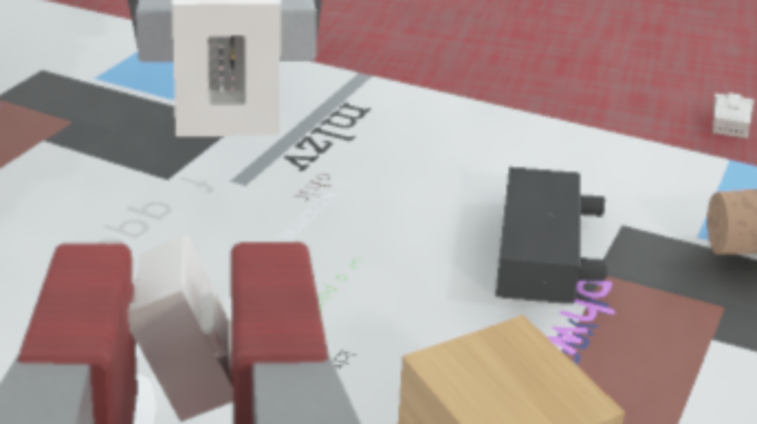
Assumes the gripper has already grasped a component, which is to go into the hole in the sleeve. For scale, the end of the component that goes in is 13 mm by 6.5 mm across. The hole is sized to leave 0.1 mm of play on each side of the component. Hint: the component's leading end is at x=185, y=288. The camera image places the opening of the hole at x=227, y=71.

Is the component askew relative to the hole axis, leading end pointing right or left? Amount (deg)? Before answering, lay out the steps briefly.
Leading end at x=185, y=288
10 mm back along its center line: x=183, y=324
If it were straight, that would be at x=183, y=335
The difference has a component of 0.5 px left
At about 8.85 px/mm, that's 0.5 / 8.85 = 0.1 mm
Its rear end leans asin(0.1 / 10) = 1° that way, so its leading end points right
Answer: right, 1 degree
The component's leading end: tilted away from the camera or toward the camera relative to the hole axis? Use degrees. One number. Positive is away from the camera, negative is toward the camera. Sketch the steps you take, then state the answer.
If it were straight, the component would be seen about 33° from end-on
It's seen about 24° from end-on
Its rear end leans 33 - 24 = 9° toward the camera, so its leading end points away from the camera
Answer: 9
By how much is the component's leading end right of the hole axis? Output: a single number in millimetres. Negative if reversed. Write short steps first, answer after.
Leading end at x=185, y=288, hole at x=227, y=71
Gap along the axis ≈ 69.9 mm
Pushed straight in, it lands at x=194, y=71
Its miss has a component of 32.1 px left
Scale that way ≈ 5.72 px/mm
Offset = 32.1 / 5.72 = 5.6 mm
Answer: -5.6
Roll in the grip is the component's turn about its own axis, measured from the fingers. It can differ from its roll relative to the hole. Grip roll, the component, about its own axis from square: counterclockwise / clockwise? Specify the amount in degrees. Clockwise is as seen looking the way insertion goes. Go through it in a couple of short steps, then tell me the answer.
Across its leading end, its midline runs from x=161, y=298 to x=210, y=278
Square in the fingers, that would run from x=158, y=288 to x=212, y=288
So it's rolled about 24° counterclockwise
Answer: counterclockwise, 24 degrees
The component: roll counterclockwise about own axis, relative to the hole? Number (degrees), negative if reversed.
24
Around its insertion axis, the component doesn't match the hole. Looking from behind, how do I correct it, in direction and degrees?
Clockwise by 24°
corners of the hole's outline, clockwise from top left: x=207, y=35, x=246, y=35, x=246, y=105, x=208, y=105
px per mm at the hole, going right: 5.7
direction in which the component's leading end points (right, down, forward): [-0.02, -0.23, 0.97]
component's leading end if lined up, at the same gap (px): x=232, y=287
